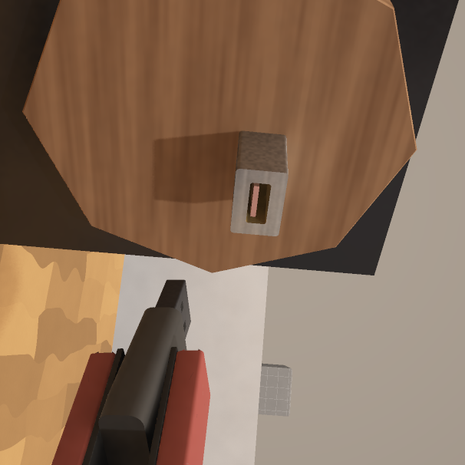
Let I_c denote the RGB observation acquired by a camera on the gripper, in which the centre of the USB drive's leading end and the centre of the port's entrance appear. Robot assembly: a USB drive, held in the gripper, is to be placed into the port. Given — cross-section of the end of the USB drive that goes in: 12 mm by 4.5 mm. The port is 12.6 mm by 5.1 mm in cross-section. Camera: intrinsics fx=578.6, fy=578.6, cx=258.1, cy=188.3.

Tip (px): (179, 300)
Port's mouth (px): (258, 204)
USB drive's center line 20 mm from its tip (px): (157, 361)
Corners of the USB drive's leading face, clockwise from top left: (166, 279), (185, 279), (191, 321), (172, 321)
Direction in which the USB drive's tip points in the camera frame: [0.10, -0.43, 0.90]
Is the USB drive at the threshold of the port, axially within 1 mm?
No
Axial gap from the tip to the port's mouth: 22 mm
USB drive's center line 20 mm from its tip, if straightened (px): (166, 374)
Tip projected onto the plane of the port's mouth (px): (189, 238)
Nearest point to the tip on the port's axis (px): (256, 264)
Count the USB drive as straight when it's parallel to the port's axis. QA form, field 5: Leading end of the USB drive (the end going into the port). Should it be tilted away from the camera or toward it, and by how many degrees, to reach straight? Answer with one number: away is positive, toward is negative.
-10°
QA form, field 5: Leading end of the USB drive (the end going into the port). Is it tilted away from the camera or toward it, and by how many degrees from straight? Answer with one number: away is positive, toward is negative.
10°
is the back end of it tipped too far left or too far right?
left
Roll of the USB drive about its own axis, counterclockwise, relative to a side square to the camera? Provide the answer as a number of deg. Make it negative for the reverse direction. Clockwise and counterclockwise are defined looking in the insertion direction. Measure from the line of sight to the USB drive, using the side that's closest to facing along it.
23
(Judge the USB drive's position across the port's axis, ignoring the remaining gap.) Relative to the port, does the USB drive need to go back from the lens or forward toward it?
Forward toward the lens, 14 mm.
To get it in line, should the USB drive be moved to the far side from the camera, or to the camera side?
To the camera side, 14 mm.
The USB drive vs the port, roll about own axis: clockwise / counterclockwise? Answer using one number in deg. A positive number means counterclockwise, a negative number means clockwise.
10
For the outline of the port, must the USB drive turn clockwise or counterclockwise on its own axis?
Clockwise
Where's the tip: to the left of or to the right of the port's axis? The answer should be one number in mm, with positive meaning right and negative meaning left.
-17
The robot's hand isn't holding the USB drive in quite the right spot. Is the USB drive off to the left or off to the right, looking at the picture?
It's off to the left.
